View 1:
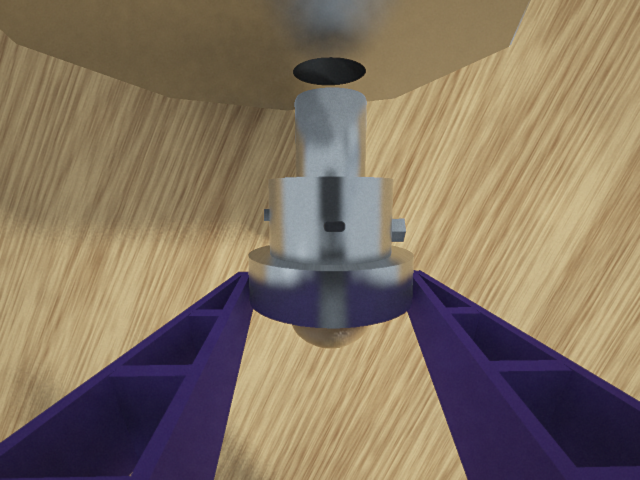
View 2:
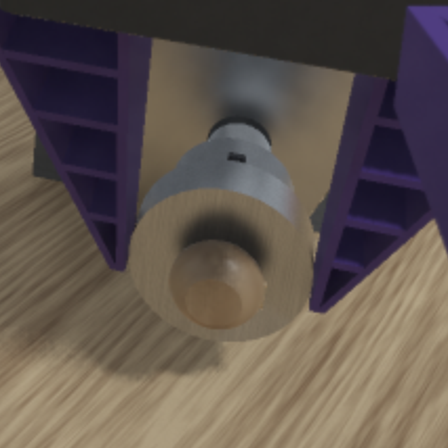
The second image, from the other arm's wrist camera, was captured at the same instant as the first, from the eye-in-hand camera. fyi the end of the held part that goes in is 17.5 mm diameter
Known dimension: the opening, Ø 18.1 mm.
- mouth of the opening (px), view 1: (329, 72)
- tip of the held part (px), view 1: (330, 99)
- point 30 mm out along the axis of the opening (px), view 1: (329, 195)
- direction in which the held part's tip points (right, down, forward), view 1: [0.00, -0.99, -0.14]
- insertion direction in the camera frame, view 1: [0.00, -0.99, -0.14]
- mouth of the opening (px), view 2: (239, 144)
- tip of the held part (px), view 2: (238, 150)
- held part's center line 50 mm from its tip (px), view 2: (219, 269)
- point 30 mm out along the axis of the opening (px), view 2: (228, 207)
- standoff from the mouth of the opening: 0.7 cm
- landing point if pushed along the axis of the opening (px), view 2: (241, 136)
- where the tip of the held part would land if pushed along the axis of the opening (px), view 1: (330, 68)
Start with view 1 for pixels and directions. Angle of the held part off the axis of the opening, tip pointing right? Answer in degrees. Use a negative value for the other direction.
0
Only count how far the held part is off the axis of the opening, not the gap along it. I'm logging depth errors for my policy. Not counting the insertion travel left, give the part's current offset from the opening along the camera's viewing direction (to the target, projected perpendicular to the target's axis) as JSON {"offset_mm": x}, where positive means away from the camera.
{"offset_mm": -2}
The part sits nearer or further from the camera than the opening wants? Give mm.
Nearer, 2 mm.
